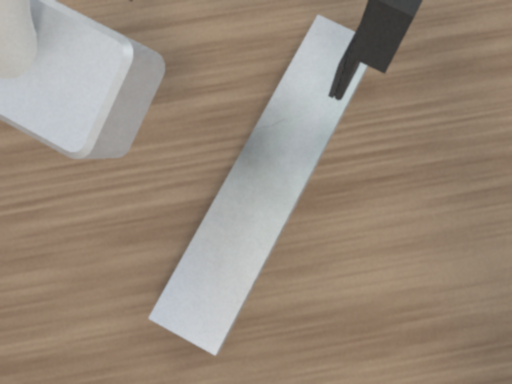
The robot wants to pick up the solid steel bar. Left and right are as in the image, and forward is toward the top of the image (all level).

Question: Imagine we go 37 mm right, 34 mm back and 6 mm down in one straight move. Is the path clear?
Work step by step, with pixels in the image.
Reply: Path of the gripper's tip: (238, 30) to (324, 108)
Height above the table: 60 mm to 54 mm
Nothing is in the way.
Answer: Yes
